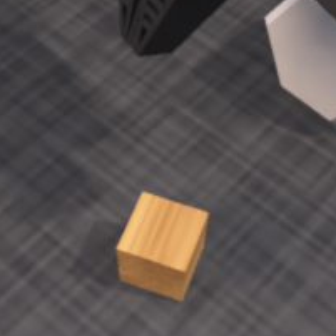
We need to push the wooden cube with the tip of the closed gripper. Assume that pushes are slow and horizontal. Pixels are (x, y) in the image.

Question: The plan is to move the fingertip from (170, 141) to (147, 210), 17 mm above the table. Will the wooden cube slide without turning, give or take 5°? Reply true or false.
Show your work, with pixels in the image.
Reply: In the image, it goes mostly down.
The center of mass is at (162, 247). Projected to the push's height, it's at (163, 238).
The push's line passes left of the center of mass.
Pushing down, left of the center of mass, turns it counterclockwise.
Answer: false
